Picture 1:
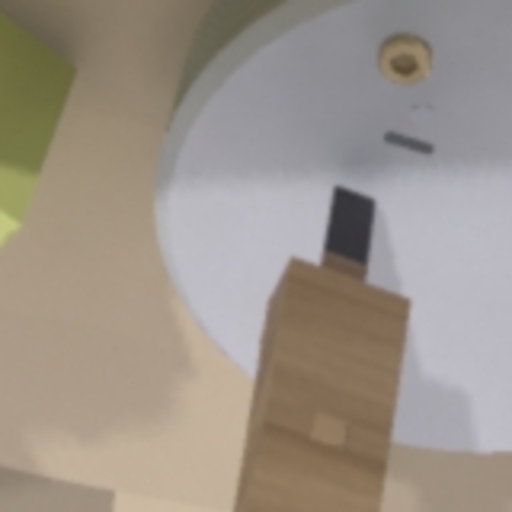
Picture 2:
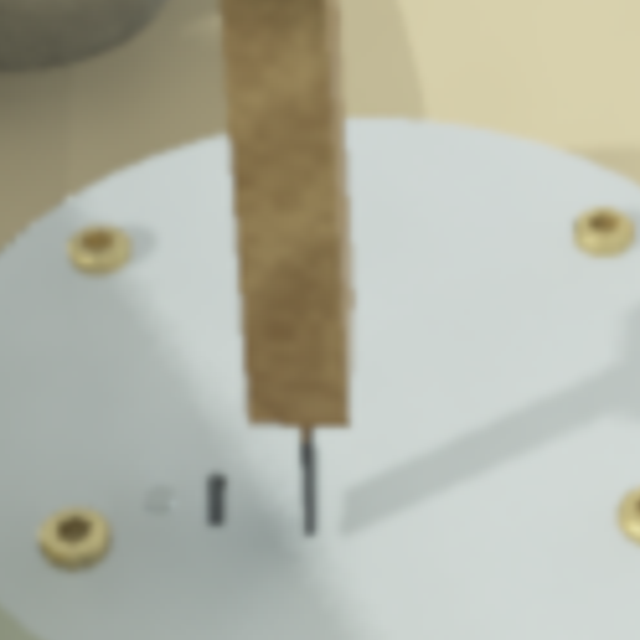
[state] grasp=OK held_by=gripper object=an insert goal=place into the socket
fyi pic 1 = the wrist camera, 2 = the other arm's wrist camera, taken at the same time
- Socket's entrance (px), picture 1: (409, 143)
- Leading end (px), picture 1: (355, 194)
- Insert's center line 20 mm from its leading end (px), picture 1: (329, 362)
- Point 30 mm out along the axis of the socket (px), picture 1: (393, 412)
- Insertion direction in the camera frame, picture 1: [0.12, -0.73, 0.67]
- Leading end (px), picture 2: (311, 513)
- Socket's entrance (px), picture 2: (215, 499)
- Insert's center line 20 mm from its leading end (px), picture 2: (297, 271)
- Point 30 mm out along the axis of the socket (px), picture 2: (174, 105)
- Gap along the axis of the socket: 1.4 mm
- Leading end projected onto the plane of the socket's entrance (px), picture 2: (312, 528)
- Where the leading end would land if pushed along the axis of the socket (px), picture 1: (356, 184)

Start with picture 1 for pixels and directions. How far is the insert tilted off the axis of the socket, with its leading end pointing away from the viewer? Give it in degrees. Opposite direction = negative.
1

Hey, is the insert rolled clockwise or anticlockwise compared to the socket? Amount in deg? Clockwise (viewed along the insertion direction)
3° clockwise

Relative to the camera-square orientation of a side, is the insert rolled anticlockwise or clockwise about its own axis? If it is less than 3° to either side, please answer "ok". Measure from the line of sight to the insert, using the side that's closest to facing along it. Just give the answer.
Clockwise

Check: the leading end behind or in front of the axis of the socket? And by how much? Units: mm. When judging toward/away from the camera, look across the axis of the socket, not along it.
5.0 mm behind

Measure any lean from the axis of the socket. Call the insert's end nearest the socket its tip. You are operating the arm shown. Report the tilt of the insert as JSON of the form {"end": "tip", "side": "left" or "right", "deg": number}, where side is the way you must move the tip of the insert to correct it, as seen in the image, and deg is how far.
{"end": "tip", "side": "left", "deg": 2}

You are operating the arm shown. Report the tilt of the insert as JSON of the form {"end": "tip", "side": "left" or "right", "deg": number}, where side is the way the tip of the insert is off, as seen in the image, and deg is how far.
{"end": "tip", "side": "right", "deg": 2}

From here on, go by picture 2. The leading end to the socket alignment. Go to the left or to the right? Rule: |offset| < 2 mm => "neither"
Left

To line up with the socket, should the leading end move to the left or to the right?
Left

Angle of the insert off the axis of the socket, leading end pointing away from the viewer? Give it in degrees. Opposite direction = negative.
2

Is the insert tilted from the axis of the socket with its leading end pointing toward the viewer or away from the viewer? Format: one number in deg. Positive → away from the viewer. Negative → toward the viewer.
2
